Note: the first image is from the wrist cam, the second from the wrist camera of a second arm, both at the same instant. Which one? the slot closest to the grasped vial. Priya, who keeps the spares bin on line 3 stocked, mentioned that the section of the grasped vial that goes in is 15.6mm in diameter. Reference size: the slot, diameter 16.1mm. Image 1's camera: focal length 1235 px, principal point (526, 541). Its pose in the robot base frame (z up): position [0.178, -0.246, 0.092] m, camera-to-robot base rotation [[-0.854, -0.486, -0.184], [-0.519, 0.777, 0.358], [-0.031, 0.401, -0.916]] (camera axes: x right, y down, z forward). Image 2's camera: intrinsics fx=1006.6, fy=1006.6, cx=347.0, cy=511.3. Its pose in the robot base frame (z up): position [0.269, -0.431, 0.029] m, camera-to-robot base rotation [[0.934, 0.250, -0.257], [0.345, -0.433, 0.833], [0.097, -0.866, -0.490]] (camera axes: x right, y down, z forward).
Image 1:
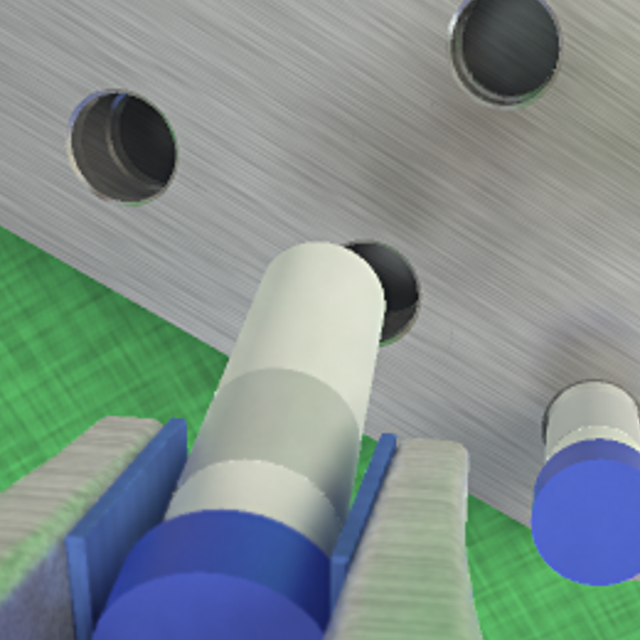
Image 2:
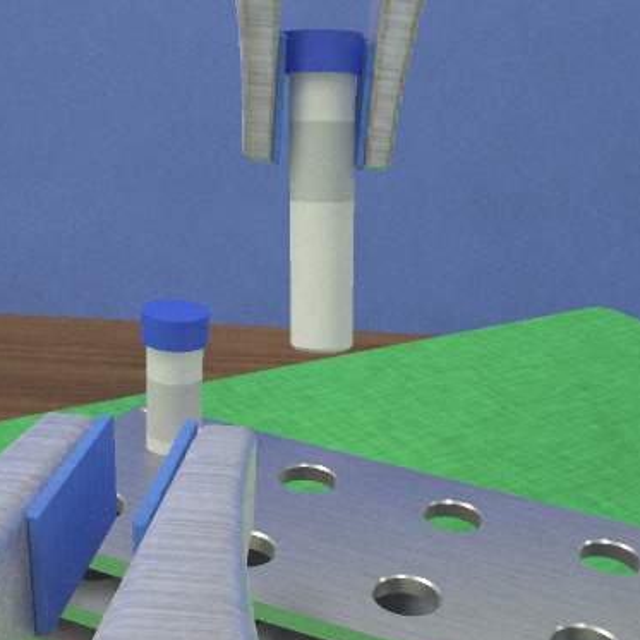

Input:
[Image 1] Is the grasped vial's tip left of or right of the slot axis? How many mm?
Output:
Right, 1.3 mm

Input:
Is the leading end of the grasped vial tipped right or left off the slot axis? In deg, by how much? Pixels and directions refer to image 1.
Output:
Left, 3 degrees

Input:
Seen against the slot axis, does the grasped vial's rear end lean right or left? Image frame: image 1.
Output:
Right

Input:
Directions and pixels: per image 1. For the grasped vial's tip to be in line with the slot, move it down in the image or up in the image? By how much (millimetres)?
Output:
Down, 8.8 mm

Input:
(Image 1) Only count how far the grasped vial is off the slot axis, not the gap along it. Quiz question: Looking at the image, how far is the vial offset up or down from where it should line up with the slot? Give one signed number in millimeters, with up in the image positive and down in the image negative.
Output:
+8.8 mm

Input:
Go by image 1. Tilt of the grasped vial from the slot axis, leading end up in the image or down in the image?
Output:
Up

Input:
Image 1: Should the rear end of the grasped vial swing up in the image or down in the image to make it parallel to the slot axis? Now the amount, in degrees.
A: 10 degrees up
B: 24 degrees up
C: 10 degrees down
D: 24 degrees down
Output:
A

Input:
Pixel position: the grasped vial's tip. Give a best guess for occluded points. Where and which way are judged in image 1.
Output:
(323, 299)

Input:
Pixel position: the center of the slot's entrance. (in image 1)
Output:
(367, 294)

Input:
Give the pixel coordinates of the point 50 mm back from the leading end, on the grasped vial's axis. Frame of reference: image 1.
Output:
(261, 513)

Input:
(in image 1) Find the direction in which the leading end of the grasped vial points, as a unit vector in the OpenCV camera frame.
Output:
[-0.02, -0.56, 0.83]

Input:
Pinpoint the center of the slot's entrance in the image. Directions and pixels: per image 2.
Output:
(308, 477)

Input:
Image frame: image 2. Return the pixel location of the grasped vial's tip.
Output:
(321, 347)

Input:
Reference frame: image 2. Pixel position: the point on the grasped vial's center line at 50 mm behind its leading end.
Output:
(322, 138)

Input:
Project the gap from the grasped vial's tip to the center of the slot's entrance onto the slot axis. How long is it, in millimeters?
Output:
42.4 mm

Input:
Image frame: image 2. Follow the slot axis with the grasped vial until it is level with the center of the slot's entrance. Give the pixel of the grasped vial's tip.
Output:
(308, 492)

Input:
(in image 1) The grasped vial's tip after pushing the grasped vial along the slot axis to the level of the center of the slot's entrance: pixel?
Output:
(372, 239)
